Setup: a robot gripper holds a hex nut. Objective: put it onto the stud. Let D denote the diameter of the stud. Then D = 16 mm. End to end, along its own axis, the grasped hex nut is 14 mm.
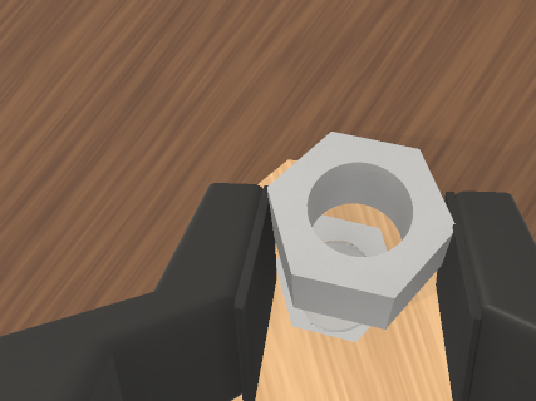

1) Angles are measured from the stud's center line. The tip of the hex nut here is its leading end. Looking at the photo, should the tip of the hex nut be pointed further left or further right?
It should be pointed further right.
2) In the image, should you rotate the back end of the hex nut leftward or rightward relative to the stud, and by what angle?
Leftward, 2°
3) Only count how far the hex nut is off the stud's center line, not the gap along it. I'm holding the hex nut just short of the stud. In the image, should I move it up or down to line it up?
down
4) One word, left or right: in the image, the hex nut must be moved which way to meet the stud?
left
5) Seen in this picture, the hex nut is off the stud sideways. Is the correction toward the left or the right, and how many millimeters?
Toward the left, 3.2 mm
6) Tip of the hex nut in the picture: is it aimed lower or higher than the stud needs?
lower
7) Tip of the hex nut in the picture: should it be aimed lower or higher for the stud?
higher
